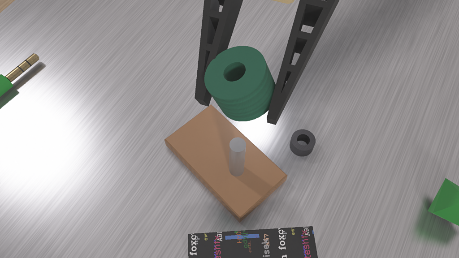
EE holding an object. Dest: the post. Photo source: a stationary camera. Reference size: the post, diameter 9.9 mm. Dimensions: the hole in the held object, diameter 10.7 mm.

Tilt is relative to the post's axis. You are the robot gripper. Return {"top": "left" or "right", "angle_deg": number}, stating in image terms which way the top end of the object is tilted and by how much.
{"top": "left", "angle_deg": 20}

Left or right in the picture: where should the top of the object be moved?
Right

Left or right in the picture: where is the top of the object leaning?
Left

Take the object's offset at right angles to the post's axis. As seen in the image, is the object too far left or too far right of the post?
Too far right

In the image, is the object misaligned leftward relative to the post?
No

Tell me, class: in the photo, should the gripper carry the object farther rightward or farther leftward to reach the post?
It should carry it farther leftward.

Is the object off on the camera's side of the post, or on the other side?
the other side

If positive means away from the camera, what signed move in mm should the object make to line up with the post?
-2.9 mm

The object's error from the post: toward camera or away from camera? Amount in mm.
Away from camera, 2.9 mm.
